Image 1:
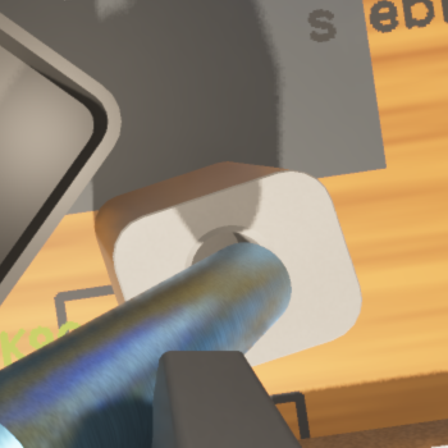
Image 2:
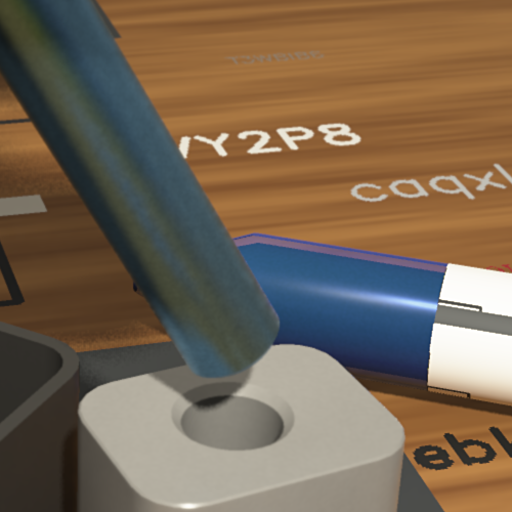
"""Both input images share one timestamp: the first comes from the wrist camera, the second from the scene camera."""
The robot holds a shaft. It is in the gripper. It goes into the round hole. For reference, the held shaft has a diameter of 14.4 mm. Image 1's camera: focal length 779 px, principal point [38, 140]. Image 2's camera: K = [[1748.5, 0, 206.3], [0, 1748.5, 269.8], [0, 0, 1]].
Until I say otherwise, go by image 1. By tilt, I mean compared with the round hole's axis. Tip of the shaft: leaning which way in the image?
Right

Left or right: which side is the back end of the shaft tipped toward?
Left

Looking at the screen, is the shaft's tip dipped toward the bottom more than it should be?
No
